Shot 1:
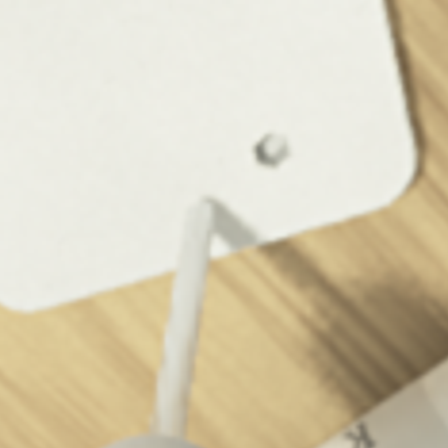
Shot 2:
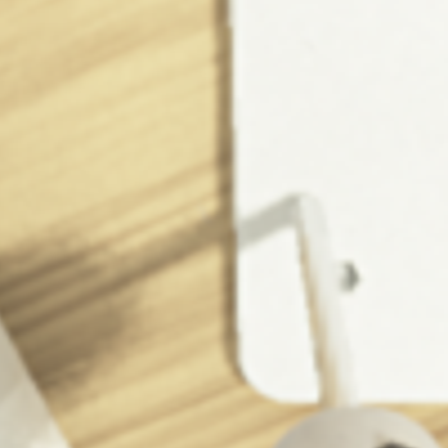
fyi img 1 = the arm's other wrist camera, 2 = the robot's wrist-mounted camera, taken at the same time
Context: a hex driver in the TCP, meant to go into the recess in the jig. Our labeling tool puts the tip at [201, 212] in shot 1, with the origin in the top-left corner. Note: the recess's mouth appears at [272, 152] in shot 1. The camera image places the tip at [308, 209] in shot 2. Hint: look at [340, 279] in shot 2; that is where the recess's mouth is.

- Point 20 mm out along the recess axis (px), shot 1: [296, 238]
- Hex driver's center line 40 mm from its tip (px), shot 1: [171, 402]
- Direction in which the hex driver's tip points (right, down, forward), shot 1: [0.15, -0.60, 0.79]
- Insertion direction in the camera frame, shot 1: [0.00, -0.61, 0.79]
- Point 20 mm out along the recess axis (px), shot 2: [342, 393]
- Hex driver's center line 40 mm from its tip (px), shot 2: [337, 390]
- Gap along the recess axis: 2 mm
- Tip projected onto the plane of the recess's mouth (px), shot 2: [308, 198]
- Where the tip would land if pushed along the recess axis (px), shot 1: [199, 203]
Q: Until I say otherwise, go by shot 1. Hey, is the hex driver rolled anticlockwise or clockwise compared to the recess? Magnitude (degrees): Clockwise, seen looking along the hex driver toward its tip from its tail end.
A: Hard to tell from this view: somewhere between 22° clockwise and 10° anticlockwise. A closer look or another angle would help.
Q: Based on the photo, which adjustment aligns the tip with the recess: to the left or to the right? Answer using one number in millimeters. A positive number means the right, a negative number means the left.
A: 8
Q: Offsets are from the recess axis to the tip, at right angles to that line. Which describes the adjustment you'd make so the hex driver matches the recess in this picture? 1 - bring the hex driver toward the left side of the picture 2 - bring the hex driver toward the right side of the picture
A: 2
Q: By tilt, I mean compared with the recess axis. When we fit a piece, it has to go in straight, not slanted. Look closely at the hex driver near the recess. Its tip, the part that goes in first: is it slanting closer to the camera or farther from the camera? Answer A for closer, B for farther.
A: B
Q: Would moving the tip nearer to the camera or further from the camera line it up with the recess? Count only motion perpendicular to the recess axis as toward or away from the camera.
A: Nearer
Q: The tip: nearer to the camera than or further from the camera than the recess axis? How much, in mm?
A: Further, 3 mm
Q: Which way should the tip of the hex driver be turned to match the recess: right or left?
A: Left
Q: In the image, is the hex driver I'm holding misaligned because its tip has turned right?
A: Yes
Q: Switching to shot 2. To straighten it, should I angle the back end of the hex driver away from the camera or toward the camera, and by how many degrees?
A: Away from the camera, 8 degrees
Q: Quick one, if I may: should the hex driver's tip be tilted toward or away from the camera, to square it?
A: Toward
